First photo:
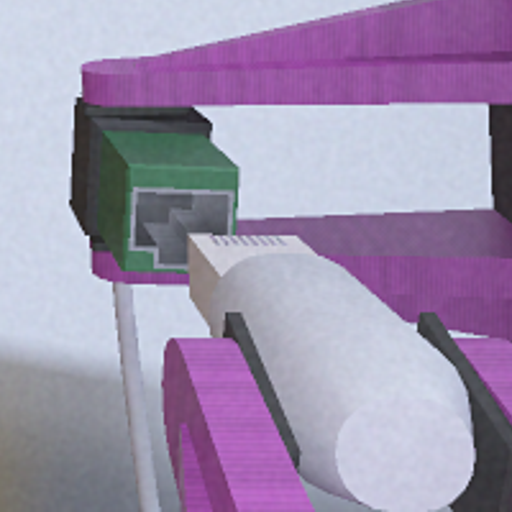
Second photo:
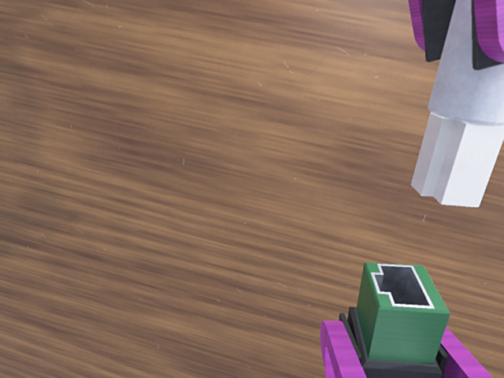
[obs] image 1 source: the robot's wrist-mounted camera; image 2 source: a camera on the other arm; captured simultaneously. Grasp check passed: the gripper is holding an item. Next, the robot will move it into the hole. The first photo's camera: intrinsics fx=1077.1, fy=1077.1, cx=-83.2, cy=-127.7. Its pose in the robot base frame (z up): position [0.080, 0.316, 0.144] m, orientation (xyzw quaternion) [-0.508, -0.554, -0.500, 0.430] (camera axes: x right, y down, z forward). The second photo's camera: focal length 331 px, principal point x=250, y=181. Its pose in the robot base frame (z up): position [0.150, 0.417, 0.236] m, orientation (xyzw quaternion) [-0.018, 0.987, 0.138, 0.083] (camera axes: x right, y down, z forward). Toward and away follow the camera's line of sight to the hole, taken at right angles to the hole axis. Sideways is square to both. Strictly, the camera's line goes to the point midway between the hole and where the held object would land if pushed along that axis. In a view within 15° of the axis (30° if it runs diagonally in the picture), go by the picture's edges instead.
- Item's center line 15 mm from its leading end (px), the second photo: x=468, y=116
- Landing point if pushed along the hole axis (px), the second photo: x=419, y=284
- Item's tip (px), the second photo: x=443, y=193

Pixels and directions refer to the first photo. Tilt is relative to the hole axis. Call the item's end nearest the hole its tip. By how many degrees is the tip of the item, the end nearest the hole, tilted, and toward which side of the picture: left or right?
4° to the right

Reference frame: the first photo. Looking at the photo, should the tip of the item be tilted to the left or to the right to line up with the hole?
To the left.
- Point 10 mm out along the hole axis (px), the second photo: x=412, y=248
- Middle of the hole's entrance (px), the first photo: x=181, y=220
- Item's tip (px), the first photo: x=241, y=265
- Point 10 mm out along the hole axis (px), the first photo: x=205, y=250
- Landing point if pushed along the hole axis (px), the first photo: x=181, y=193
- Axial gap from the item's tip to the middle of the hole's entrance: 23.3 mm

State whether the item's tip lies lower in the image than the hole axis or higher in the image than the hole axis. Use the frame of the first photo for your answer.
Higher
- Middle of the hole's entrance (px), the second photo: x=403, y=284
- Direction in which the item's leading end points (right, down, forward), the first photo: [0.02, 0.04, 1.00]

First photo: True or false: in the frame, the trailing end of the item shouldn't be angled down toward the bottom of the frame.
False

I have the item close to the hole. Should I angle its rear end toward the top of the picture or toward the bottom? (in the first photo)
Bottom
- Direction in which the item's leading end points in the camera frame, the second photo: [-0.06, 0.92, 0.38]
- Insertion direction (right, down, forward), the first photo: [-0.04, -0.04, 1.00]
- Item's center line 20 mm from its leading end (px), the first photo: x=303, y=337

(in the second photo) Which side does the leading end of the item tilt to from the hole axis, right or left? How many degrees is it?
2° left

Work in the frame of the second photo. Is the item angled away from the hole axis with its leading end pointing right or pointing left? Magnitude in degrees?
2° left
